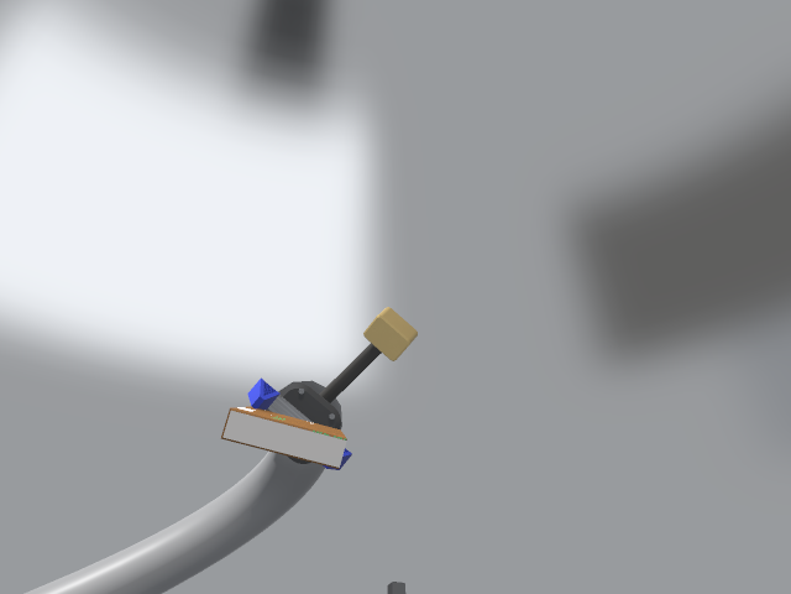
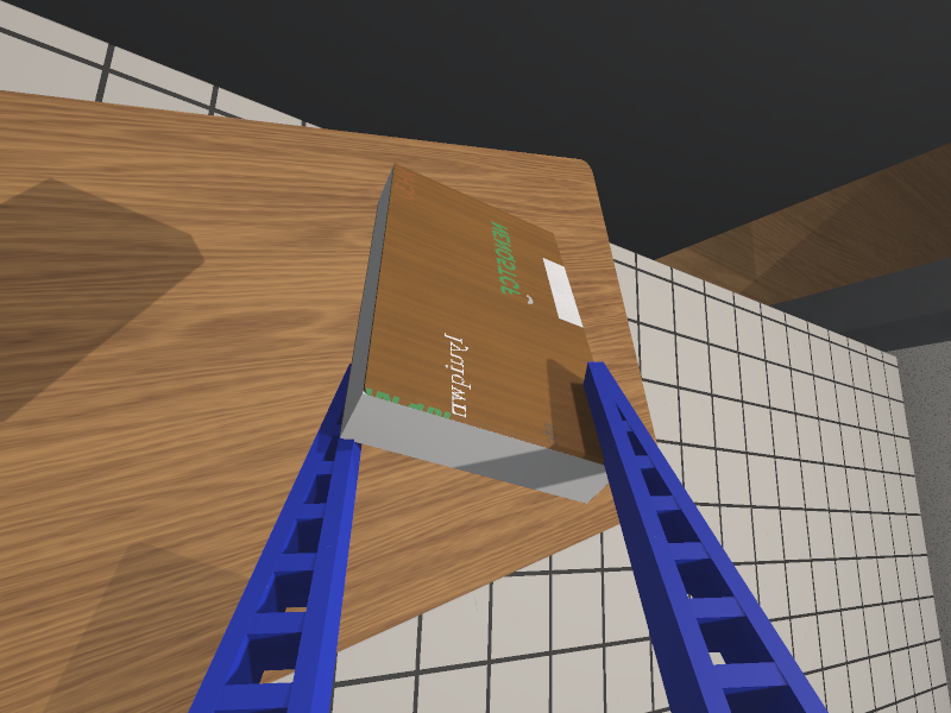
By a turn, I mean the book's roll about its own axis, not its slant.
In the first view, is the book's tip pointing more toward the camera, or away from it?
Toward

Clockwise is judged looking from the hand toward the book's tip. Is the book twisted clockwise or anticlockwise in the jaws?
Clockwise
